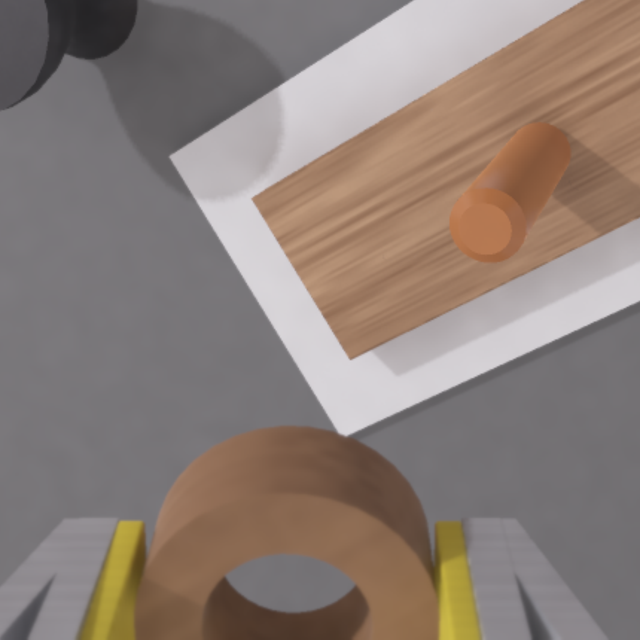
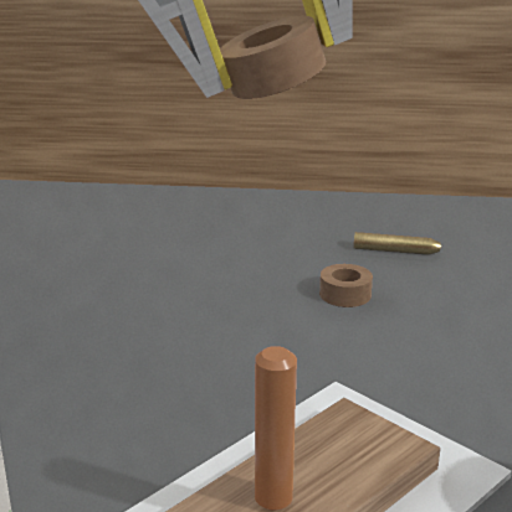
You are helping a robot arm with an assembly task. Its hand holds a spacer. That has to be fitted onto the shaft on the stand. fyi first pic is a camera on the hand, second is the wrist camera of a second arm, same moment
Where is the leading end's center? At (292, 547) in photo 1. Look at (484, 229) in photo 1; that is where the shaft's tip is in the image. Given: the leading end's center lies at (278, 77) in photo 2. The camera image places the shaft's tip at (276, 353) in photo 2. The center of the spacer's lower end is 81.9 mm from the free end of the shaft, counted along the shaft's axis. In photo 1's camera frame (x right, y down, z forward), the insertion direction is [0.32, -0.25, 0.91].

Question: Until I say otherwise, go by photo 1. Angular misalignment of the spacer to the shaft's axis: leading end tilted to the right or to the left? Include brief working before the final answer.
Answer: Leading end at (292, 547)
10 mm back along its center line: (287, 615)
If it were straight, that would be at (251, 609)
The difference has a component of 35.0 px to the right
At about 10.98 px/mm, that's 35.0 / 10.98 = 3.2 mm
Its tail end leans asin(3.2 / 10) = 19° that way, so its leading end points to the left
So: left
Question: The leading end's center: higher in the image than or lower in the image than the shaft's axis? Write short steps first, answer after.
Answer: Leading end at (292, 547), shaft at (484, 229)
Gap along the axis ≈ 81.9 mm
Pushed straight on, it lands at (474, 272)
Its miss has a component of 44.2 px toward the bottom of the picture
Scale that way ≈ 5.92 px/mm
Offset = 44.2 / 5.92 = 7.5 mm
So: lower
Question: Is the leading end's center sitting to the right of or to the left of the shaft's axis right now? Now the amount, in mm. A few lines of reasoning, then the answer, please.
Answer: Leading end at (292, 547), shaft at (484, 229)
Gap along the axis ≈ 81.9 mm
Pushed straight on, it lands at (474, 272)
Its miss has a component of 8.8 px to the left
Scale that way ≈ 6.17 px/mm
Offset = 8.8 / 6.17 = 1.4 mm
So: left, 1.4 mm
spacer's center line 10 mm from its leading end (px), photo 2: (267, 42)
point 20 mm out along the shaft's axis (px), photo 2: (277, 295)
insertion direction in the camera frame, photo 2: [0.03, 0.89, 0.45]
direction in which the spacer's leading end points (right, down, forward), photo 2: [0.34, 0.82, 0.45]
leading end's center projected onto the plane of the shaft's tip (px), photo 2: (274, 340)
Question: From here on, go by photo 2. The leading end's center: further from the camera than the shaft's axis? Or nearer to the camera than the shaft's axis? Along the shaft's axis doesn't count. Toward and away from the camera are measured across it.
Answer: further
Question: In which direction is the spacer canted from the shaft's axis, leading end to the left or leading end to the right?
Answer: right
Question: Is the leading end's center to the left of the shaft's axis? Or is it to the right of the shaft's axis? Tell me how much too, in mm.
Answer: left, 0.5 mm
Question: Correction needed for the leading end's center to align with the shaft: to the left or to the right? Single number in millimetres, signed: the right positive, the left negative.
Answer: 0.5
